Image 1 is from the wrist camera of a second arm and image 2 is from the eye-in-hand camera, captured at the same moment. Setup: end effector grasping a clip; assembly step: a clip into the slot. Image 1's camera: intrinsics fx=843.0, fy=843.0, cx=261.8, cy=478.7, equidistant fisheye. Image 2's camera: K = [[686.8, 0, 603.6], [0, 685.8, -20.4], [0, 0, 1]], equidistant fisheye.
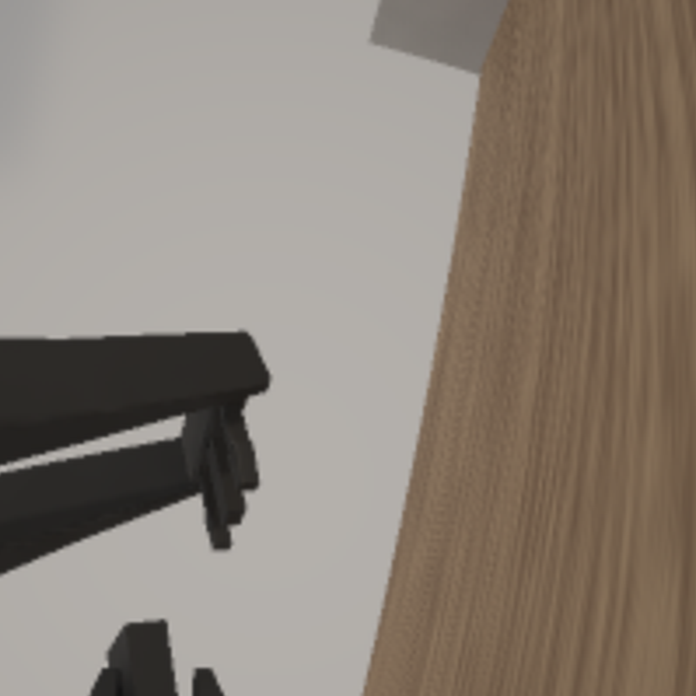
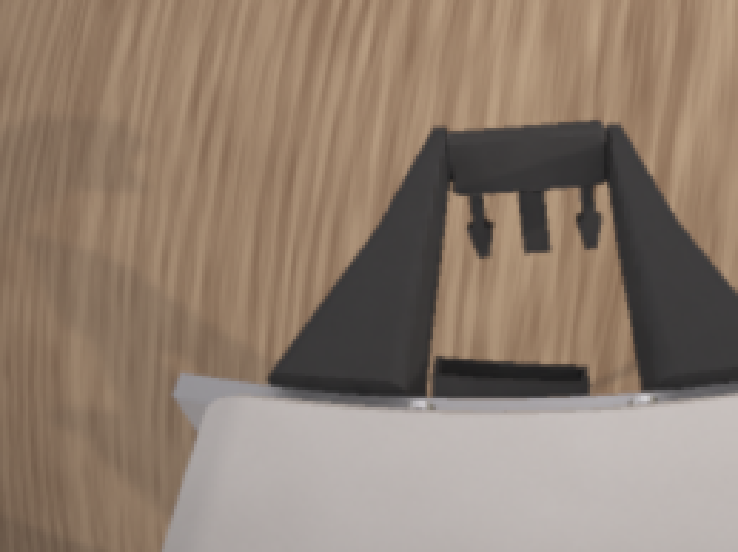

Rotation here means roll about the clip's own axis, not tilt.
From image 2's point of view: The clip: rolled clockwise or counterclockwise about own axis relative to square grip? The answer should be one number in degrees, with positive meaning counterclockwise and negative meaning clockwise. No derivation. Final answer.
0.7
